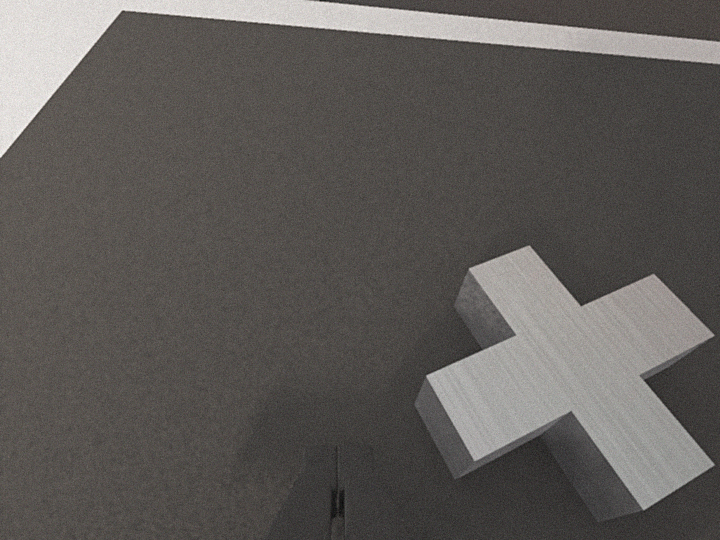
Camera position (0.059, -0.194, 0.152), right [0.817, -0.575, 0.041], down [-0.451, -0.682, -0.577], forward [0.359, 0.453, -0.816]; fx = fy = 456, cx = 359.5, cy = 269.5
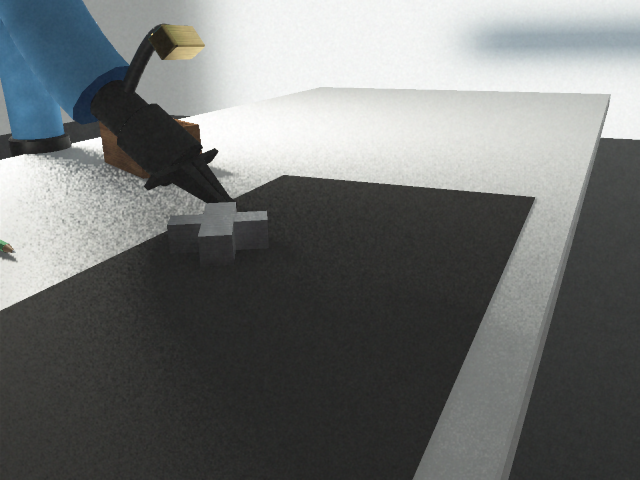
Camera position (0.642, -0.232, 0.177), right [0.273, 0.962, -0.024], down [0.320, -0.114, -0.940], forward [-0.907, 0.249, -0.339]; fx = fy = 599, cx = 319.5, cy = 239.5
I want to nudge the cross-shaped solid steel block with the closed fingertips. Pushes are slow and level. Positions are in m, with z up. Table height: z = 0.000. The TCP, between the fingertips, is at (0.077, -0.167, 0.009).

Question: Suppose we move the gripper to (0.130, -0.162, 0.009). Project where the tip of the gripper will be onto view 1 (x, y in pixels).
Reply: (458, 353)

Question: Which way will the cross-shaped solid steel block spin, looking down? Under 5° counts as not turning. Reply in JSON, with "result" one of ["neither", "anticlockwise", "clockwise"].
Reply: {"result": "clockwise"}
